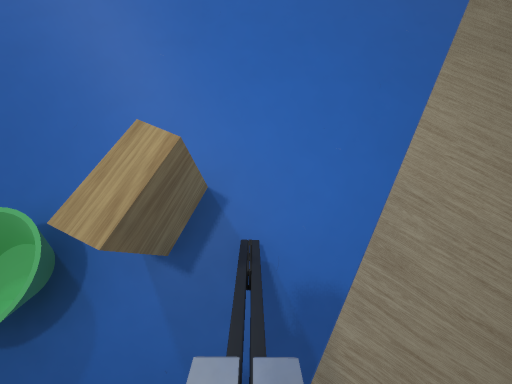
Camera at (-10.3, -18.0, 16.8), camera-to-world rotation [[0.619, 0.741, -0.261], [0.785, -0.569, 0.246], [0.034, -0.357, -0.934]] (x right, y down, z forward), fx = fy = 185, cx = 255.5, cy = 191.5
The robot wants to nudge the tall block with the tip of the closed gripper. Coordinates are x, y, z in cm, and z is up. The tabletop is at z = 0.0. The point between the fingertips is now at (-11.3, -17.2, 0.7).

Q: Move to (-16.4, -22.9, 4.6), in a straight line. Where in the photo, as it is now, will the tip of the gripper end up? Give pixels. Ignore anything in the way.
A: (128, 233)

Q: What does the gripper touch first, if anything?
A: The tall block
